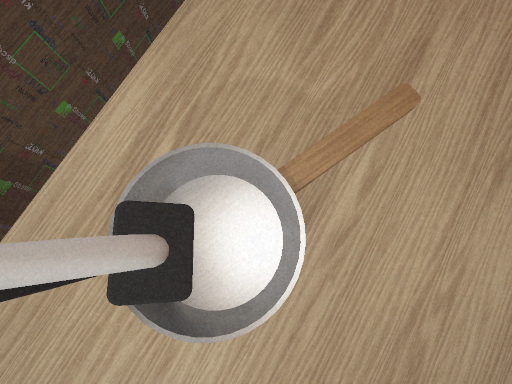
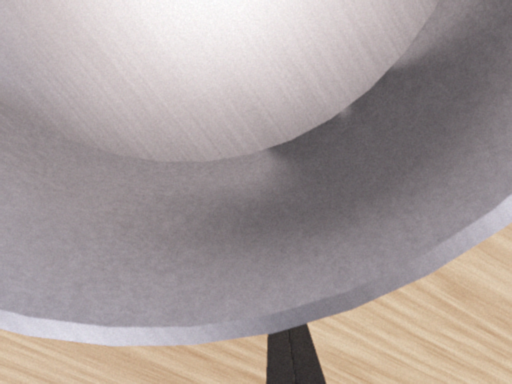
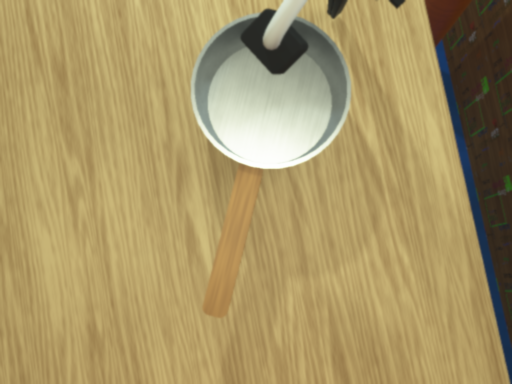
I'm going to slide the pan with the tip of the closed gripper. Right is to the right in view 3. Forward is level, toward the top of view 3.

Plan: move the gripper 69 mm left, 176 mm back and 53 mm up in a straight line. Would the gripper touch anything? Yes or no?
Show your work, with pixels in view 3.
Path of the gripper's tip: (334, 12) to (264, 185)
Height above the table: 6 mm to 59 mm
After 34 mm, a finger hits the pan at (326, 35).
Answer: Yes
